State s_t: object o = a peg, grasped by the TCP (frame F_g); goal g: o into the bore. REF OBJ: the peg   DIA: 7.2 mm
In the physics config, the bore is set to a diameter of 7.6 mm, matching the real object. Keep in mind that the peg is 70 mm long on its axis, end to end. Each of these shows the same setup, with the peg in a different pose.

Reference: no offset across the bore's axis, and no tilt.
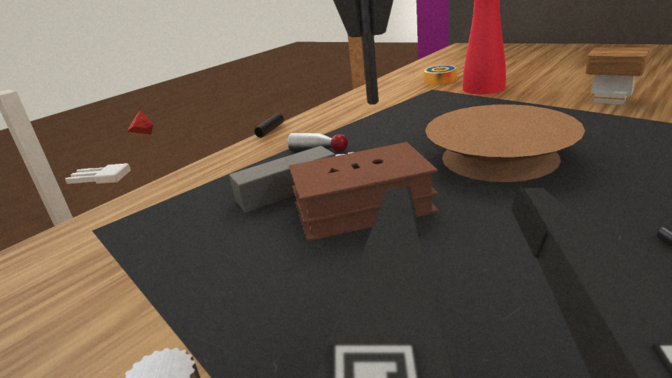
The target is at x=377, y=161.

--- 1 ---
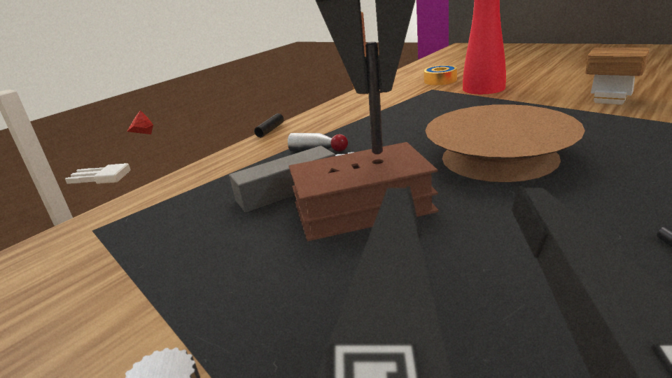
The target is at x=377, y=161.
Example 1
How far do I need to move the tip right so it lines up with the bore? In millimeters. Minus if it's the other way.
0
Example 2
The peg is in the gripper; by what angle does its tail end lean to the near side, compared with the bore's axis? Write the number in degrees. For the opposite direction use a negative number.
-2
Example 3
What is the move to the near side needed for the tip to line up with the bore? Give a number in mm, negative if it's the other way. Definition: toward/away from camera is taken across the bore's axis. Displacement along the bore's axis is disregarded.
+4
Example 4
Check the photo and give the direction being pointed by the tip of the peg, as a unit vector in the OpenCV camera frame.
[0.09, 0.90, 0.42]
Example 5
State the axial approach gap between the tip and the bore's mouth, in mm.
5 mm

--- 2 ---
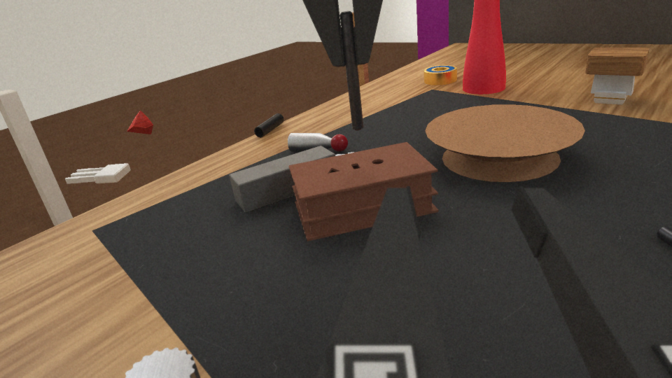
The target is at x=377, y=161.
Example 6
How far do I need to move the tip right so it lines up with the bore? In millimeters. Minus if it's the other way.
+11
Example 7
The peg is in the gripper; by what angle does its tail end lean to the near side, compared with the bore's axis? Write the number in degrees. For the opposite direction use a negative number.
0
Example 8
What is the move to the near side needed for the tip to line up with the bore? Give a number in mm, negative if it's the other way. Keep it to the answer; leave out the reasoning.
0
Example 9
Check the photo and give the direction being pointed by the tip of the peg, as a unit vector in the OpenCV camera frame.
[0.13, 0.89, 0.45]
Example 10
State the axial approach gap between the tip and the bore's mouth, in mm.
24 mm

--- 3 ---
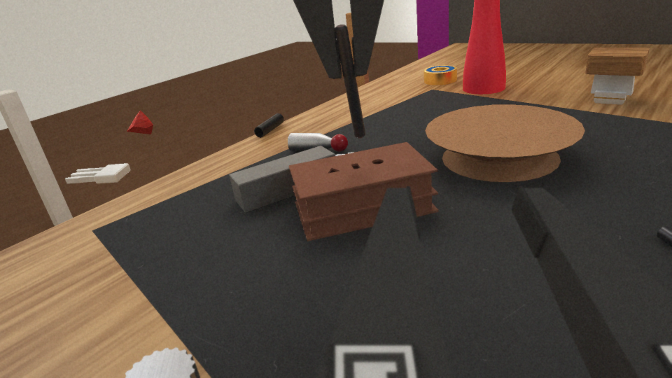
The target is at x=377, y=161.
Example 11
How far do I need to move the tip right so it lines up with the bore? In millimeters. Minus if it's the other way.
+10
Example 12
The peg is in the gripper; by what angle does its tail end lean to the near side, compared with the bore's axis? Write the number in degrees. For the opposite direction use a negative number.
+9
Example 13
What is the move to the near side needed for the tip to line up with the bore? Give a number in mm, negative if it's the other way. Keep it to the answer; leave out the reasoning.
0
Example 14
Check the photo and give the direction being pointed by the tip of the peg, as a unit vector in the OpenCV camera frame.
[0.19, 0.80, 0.57]
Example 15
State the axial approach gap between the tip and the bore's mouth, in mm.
19 mm

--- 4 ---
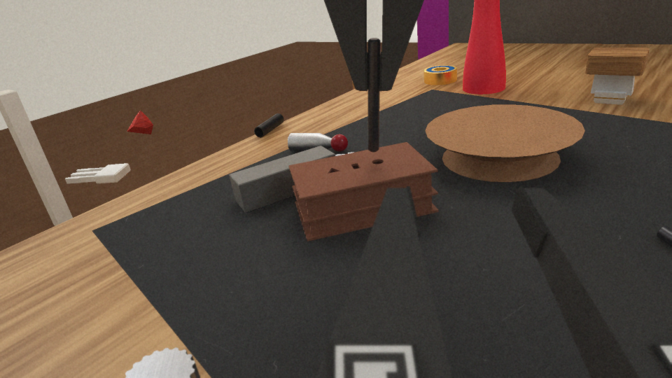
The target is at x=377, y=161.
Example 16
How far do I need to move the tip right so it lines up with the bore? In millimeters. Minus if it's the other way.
+2
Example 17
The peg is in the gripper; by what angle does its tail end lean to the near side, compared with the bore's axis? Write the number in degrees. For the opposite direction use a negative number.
+3
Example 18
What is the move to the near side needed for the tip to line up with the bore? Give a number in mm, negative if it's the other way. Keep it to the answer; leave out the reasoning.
-1
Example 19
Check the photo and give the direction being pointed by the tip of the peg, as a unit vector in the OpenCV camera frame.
[0.04, 0.86, 0.50]
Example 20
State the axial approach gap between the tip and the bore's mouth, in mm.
8 mm

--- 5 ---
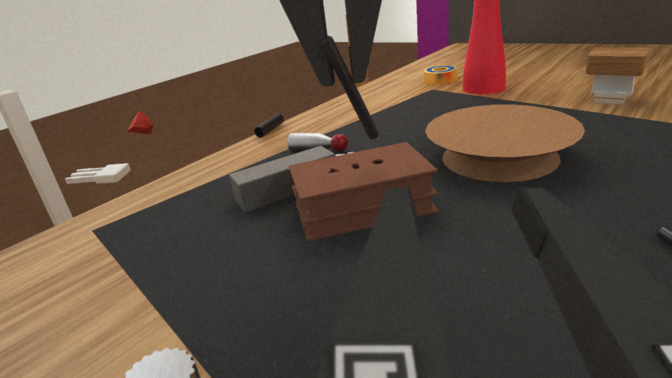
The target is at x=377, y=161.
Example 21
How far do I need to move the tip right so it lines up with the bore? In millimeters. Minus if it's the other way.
+1
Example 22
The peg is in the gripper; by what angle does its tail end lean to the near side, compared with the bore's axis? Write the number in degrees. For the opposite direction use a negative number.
+12
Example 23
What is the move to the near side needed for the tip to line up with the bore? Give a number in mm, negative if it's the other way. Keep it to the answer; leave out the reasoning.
-1
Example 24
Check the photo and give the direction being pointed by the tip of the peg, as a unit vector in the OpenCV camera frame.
[0.44, 0.71, 0.55]
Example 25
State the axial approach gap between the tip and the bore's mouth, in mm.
18 mm

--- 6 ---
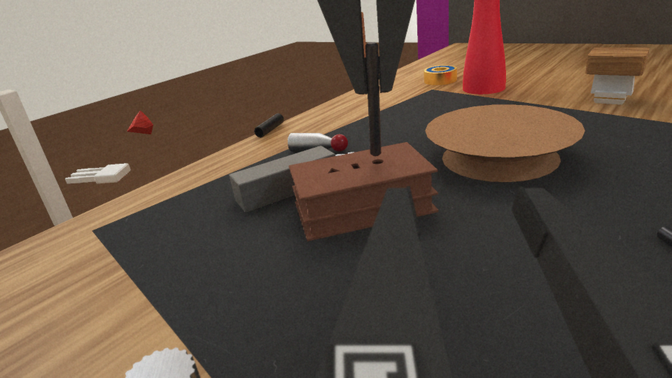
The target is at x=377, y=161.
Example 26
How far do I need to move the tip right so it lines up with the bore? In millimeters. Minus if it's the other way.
+1
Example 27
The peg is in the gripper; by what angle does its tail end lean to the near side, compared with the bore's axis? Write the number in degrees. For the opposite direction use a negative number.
+2
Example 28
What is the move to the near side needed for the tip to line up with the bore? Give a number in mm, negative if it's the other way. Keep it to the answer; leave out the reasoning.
-2
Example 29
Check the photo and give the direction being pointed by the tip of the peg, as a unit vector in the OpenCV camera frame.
[0.08, 0.87, 0.48]
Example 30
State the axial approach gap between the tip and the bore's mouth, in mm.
6 mm

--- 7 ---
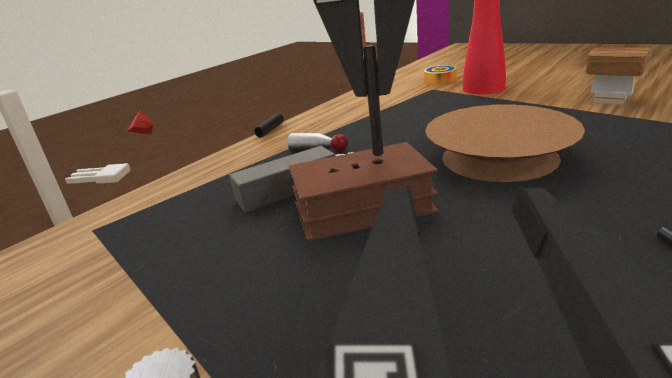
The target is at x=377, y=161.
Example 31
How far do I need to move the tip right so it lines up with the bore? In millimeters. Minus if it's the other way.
-1
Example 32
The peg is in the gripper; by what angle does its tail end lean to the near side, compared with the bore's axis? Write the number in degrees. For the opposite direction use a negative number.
0
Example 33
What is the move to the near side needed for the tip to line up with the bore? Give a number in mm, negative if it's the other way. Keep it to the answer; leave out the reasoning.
+5
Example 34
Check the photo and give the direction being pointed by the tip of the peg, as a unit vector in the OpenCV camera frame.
[0.12, 0.89, 0.45]
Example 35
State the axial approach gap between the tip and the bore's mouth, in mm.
3 mm
